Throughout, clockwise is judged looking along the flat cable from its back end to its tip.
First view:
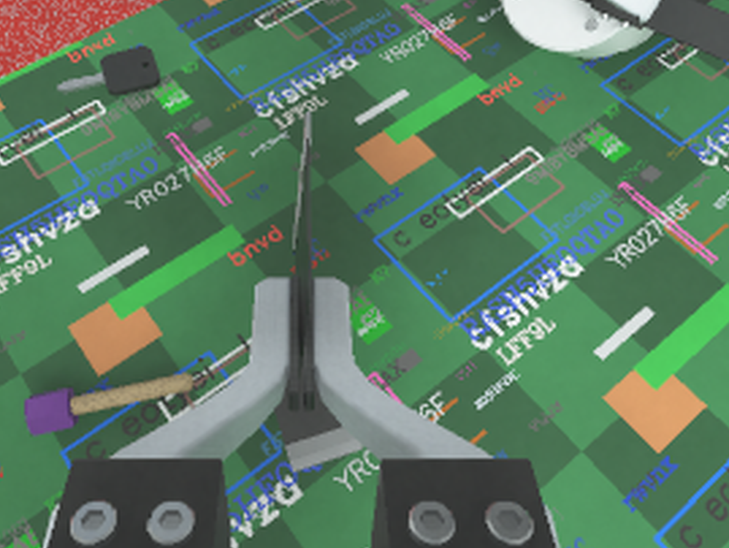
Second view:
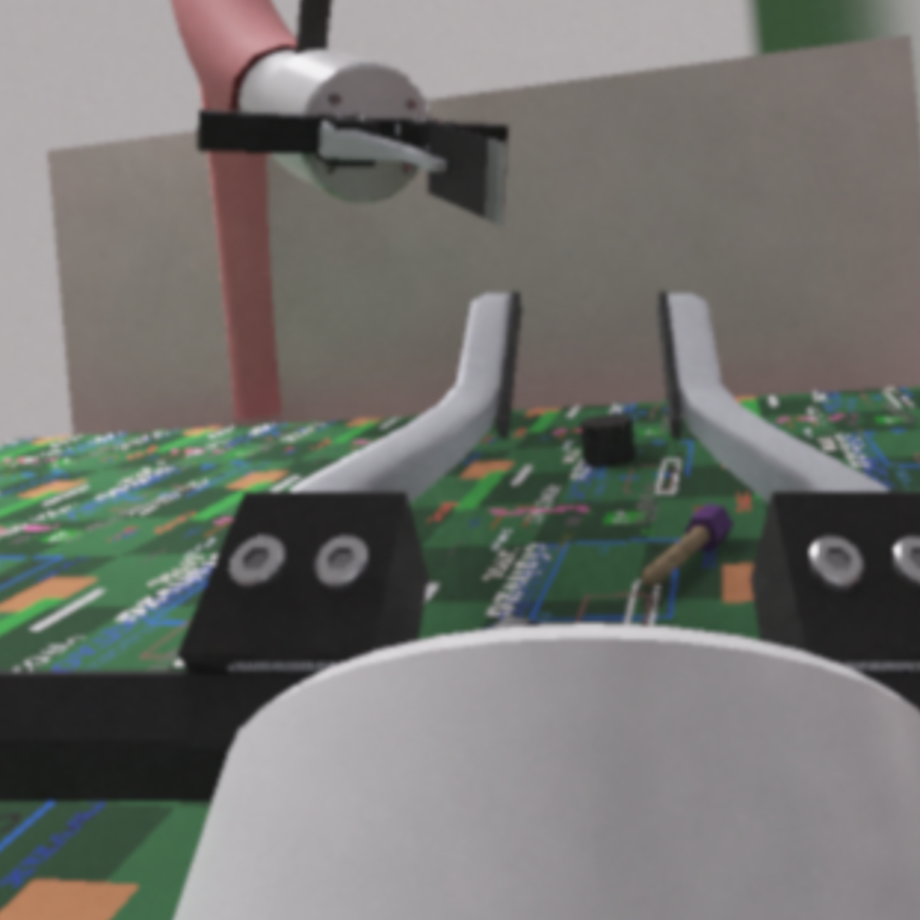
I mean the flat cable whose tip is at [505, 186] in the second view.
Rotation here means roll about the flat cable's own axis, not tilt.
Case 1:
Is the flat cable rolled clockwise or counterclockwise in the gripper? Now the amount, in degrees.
5° clockwise
